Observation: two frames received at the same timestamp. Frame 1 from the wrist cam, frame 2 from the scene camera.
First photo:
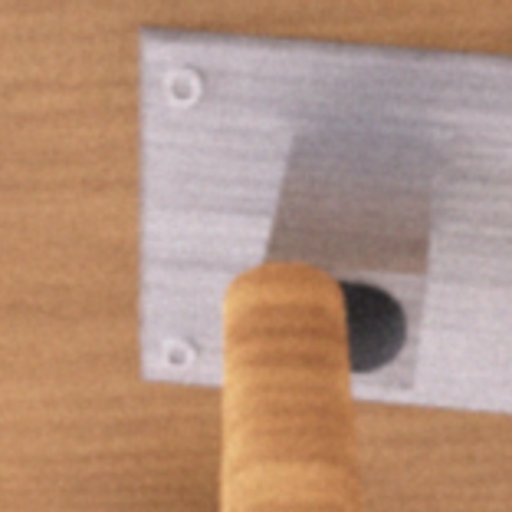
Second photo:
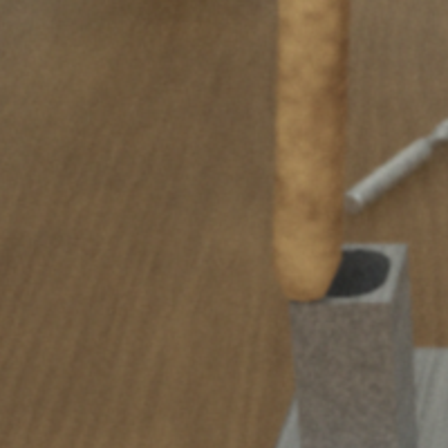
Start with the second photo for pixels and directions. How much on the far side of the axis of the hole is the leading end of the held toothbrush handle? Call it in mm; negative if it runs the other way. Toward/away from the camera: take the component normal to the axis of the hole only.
-5.2
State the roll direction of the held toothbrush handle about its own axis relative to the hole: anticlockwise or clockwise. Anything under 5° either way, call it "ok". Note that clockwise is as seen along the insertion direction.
ok
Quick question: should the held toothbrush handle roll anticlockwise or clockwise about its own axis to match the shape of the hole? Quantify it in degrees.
clockwise, 2°
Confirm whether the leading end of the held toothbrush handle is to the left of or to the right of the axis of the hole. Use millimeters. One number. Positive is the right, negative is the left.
-5.7
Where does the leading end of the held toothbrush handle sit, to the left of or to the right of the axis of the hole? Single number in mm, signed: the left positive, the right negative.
5.7
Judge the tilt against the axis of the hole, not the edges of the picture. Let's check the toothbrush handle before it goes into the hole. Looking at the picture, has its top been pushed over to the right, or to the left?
Right
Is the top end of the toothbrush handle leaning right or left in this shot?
Right.
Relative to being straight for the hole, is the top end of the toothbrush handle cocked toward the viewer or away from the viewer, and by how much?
Away from the viewer, 6°
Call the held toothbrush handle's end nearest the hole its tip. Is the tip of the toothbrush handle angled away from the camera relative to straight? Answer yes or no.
no
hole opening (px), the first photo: (339,327)
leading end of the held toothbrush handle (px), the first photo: (282,283)
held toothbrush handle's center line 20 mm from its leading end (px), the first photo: (287,392)
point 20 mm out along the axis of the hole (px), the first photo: (326,423)
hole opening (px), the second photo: (350,272)
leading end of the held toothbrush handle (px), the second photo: (306,290)
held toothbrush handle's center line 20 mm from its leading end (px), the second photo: (311,141)
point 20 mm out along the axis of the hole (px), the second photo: (341,133)
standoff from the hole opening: 0.6 mm
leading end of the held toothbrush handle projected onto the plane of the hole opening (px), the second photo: (306,295)
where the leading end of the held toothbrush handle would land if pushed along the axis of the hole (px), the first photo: (282,280)
